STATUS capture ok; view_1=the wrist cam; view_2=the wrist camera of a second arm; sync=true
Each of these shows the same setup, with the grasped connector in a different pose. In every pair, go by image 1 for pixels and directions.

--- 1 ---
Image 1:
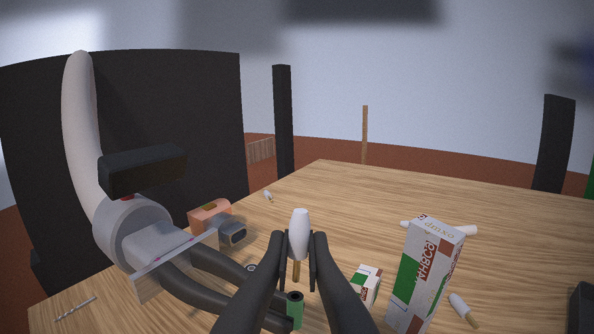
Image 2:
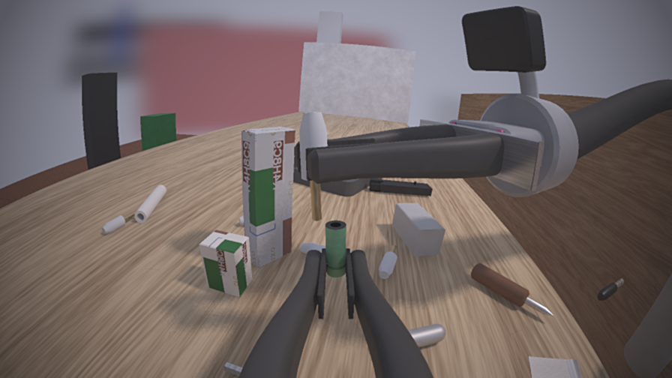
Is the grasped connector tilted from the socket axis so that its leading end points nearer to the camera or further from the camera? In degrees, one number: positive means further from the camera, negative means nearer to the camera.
0

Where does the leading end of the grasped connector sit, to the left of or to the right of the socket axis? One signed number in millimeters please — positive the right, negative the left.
0.1

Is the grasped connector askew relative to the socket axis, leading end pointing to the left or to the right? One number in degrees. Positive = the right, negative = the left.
-2

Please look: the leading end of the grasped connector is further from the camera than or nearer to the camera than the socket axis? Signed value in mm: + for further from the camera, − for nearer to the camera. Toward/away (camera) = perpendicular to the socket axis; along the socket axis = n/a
8.3

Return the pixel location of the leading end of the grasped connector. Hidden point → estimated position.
(295, 281)

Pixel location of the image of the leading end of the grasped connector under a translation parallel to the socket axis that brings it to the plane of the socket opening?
(295, 286)

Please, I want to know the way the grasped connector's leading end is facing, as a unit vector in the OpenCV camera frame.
[-0.06, 0.97, 0.22]

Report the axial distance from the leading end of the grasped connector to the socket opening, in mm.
3.9

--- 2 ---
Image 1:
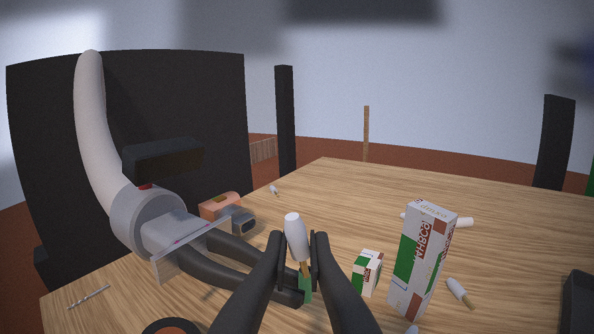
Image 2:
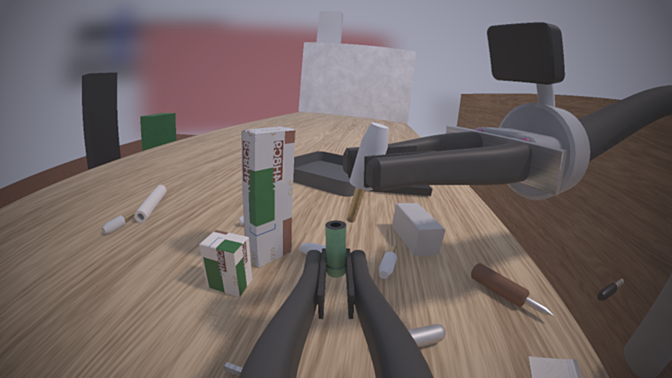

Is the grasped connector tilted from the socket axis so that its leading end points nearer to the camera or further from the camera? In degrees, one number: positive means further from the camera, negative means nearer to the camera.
12

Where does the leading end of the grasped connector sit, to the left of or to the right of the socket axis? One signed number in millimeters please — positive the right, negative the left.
0.2

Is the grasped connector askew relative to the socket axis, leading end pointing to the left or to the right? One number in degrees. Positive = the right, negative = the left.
11

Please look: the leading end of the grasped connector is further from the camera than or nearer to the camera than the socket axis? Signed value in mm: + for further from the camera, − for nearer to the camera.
-6.9

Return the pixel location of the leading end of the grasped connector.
(306, 276)

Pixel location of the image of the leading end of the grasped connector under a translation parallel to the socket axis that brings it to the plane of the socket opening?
(306, 277)

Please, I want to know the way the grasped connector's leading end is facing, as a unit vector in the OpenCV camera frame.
[0.18, 0.90, 0.39]

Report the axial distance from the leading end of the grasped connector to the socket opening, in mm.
0.5
